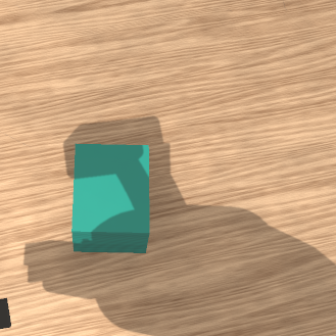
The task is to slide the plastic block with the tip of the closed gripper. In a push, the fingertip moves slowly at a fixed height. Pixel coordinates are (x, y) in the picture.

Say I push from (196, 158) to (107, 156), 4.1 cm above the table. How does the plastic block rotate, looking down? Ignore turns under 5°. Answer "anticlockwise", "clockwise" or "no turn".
anticlockwise
